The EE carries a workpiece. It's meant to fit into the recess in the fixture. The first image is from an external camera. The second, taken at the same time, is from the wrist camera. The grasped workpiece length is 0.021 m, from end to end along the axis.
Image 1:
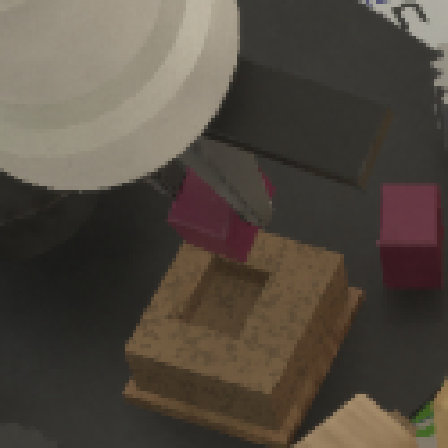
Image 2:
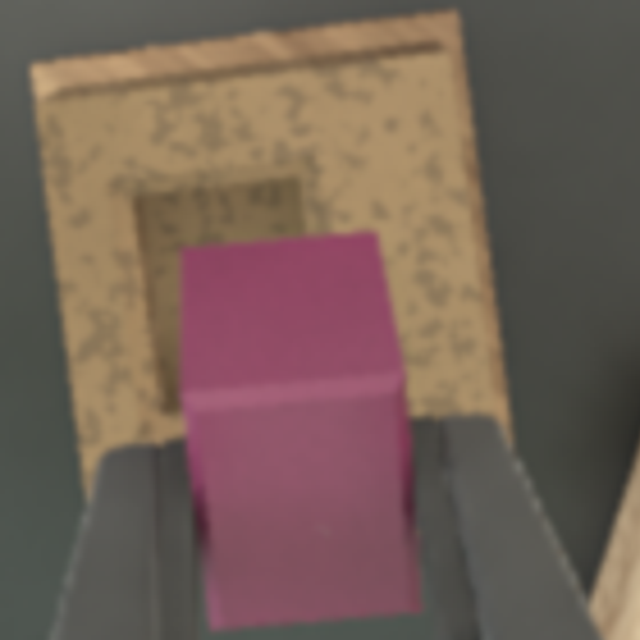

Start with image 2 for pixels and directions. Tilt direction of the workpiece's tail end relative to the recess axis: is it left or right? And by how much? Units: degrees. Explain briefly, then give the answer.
Leading end at (289, 343)
20 mm back along its center line: (305, 503)
If it were straight, that would be at (287, 412)
The difference has a component of 17.1 px right
At about 14.19 px/mm, that's 17.1 / 14.19 = 1.2 mm
Its tail end leans asin(1.2 / 20) = 3° that way, so its leading end points left
=> right, 3°
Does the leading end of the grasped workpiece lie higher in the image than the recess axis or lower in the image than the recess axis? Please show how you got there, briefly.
Leading end at (289, 343), recess at (228, 299)
Gap along the axis ≈ 30.6 mm
Pushed straight in, it lands at (291, 268)
Its miss has a component of 31.7 px up in the image
Scale that way ≈ 10.0 px/mm
Offset = 31.7 / 10.0 = 3.2 mm
=> higher
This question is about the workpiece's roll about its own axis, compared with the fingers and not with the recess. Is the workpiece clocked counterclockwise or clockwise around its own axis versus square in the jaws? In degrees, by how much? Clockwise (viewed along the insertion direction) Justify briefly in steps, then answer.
Across its leading end, its midline runs from (206, 351) to (372, 335)
Square in the fingers, that would run from (206, 351) to (372, 335)
So it's rolled about 0°
=> 0°
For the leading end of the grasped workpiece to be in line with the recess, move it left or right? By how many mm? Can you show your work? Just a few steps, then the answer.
Leading end at (289, 343), recess at (228, 299)
Gap along the axis ≈ 30.6 mm
Pushed straight in, it lands at (291, 268)
Its miss has a component of 62.4 px right
Scale that way ≈ 10.06 px/mm
Offset = 62.4 / 10.06 = 6.2 mm
=> left, 6.2 mm
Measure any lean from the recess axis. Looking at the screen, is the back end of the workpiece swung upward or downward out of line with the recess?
downward
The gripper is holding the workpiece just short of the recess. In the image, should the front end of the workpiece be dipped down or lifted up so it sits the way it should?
down
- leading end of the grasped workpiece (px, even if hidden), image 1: (233, 218)
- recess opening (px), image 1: (223, 291)
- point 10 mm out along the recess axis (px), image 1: (218, 268)
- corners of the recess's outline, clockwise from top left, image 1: (211, 250), (270, 268), (236, 333), (176, 315)
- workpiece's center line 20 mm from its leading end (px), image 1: (211, 191)
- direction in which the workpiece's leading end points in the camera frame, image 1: [0.09, 0.14, 0.99]
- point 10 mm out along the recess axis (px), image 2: (224, 323)
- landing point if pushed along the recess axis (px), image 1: (250, 291)
